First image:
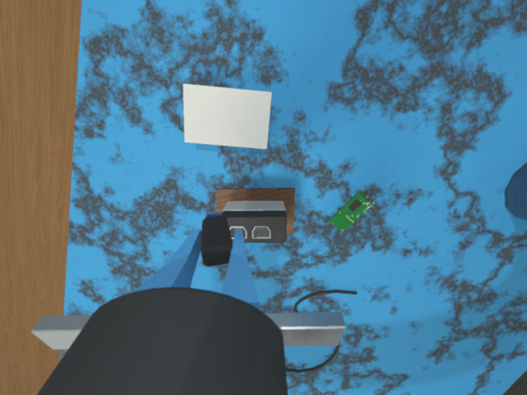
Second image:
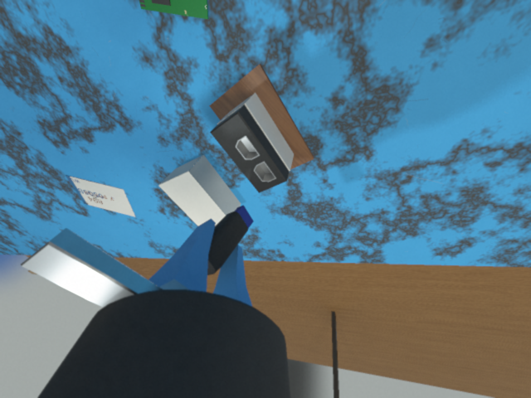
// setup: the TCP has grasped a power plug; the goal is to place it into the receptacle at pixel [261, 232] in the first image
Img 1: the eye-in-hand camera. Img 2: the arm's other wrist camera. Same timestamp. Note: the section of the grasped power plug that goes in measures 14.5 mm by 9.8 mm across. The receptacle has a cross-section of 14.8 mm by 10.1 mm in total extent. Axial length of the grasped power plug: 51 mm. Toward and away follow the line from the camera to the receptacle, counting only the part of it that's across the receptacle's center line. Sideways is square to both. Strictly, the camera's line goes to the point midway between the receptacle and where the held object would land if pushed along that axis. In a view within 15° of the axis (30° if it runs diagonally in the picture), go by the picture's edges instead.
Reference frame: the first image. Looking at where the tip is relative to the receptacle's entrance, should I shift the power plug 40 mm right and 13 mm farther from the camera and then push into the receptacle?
Not yet. Tilt the power plug's back end 14.1° left and 3.7° farther from the camera, pivoting on its tip. Then make that move, and slide it straight in.
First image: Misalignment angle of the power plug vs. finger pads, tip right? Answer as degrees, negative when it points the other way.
-14.6
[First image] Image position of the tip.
[214, 219]
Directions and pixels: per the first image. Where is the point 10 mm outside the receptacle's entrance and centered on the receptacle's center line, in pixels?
[261, 237]
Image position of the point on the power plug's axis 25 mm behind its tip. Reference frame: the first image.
[216, 233]
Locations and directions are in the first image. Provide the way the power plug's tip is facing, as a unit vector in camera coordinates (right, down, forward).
[-0.26, -0.28, 0.92]
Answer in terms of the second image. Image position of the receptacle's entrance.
[246, 149]
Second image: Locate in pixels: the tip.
[243, 214]
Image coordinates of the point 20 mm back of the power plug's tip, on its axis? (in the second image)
[230, 230]
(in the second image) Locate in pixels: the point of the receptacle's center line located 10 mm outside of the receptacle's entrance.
[242, 156]
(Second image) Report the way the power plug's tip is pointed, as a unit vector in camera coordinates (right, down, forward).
[0.34, -0.44, 0.83]
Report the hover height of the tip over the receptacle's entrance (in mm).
22
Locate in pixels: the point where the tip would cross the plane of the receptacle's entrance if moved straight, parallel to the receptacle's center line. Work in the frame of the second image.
[251, 196]
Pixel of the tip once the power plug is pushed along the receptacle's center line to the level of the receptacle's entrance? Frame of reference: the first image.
[220, 209]
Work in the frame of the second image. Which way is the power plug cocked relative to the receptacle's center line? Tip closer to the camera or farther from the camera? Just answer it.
Farther
